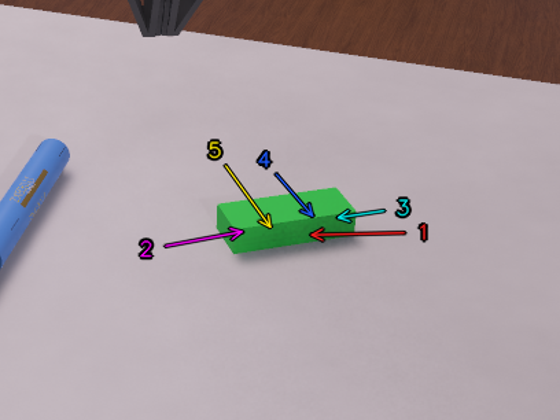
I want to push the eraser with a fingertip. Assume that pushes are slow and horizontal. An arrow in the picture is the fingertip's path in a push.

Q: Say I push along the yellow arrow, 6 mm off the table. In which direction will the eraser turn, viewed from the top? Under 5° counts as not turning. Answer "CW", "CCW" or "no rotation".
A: CCW

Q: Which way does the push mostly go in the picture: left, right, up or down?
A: down
